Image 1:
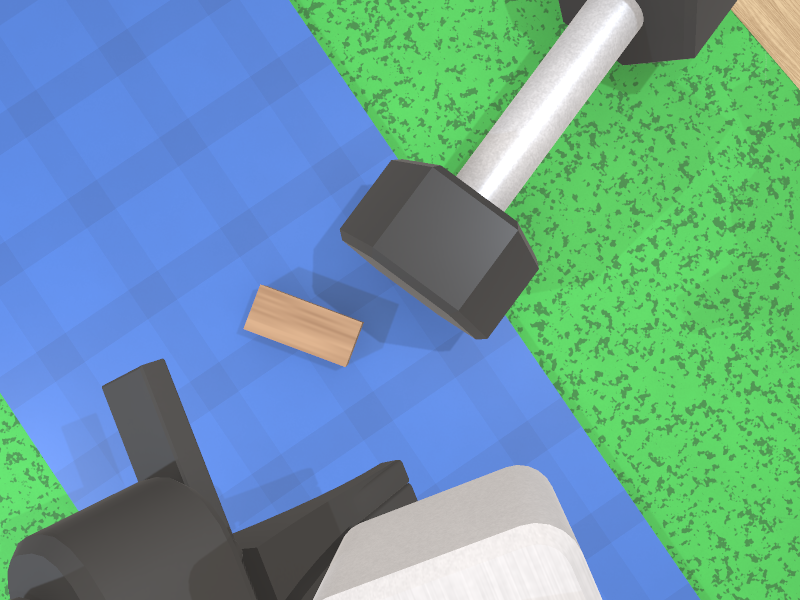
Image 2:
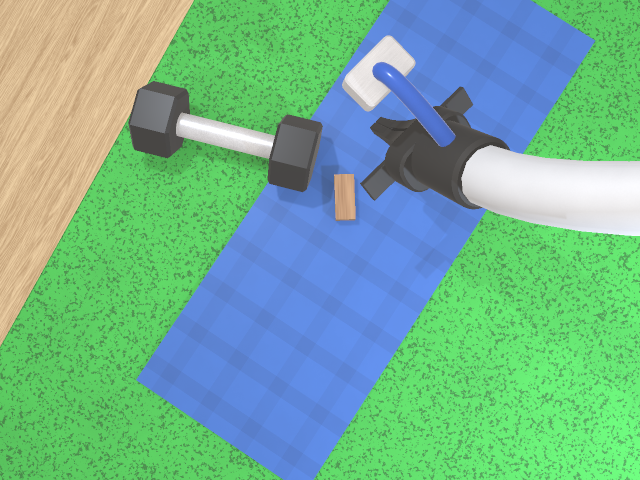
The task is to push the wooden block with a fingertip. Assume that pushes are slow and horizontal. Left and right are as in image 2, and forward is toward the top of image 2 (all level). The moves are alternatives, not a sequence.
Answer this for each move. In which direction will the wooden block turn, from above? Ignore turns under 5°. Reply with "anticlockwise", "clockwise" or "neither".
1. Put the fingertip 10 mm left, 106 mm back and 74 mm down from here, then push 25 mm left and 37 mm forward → clockwise
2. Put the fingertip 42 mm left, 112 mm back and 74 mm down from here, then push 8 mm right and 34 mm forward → neither
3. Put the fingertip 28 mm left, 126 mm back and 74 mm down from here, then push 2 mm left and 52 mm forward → neither
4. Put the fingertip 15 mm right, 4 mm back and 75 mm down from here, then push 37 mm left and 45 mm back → anticlockwise
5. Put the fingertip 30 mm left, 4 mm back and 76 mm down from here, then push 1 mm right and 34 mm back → neither
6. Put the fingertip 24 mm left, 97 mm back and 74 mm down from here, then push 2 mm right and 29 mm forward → anticlockwise
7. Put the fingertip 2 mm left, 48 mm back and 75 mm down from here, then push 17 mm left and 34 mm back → clockwise
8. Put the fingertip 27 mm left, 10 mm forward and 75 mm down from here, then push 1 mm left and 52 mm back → neither
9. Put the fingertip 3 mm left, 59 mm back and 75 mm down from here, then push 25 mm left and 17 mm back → clockwise
